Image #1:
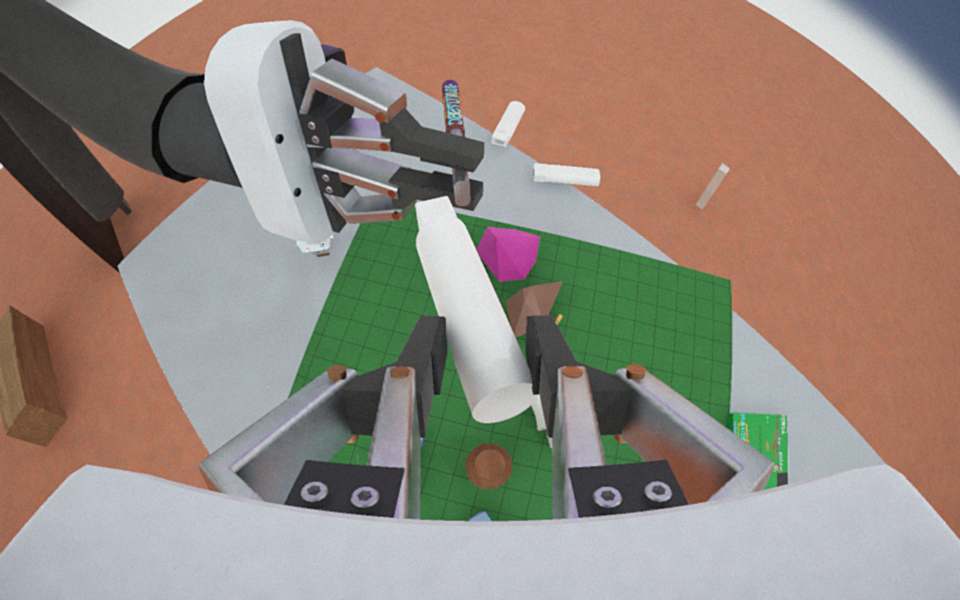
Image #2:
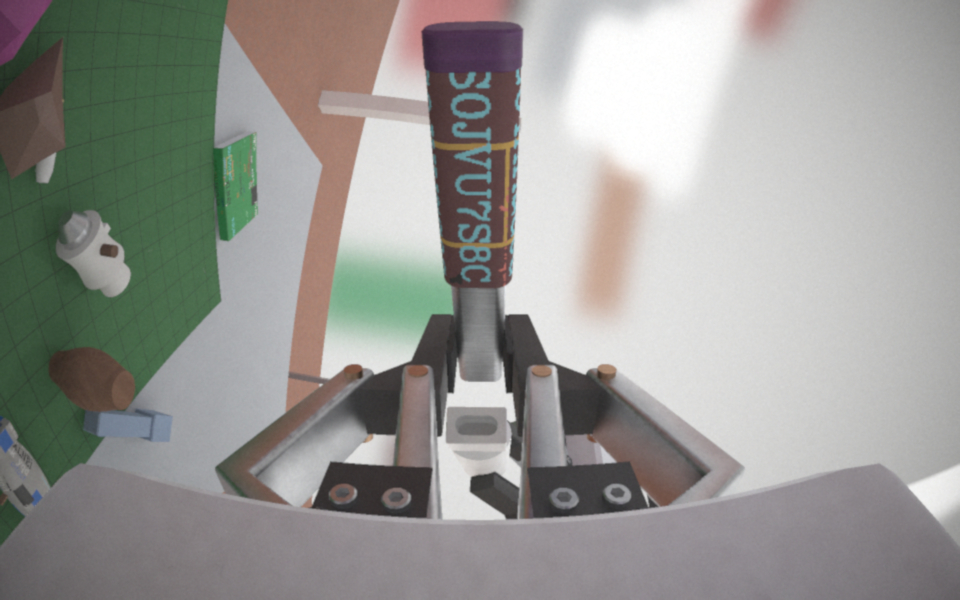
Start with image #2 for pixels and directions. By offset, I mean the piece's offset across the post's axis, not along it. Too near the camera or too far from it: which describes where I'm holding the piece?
Too near the camera.

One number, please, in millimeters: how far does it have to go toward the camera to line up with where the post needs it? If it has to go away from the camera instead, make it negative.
-12 mm

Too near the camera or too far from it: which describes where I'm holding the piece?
Too near the camera.

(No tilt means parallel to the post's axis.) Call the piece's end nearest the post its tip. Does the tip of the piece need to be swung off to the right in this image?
Yes.

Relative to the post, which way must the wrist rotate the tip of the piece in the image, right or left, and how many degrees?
Right, 2 degrees

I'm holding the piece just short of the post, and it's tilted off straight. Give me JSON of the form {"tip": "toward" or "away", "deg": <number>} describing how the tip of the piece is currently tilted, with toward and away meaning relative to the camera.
{"tip": "toward", "deg": 12}

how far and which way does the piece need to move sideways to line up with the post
2 mm right

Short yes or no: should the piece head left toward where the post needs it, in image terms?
No

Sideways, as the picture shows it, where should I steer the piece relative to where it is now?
Further right
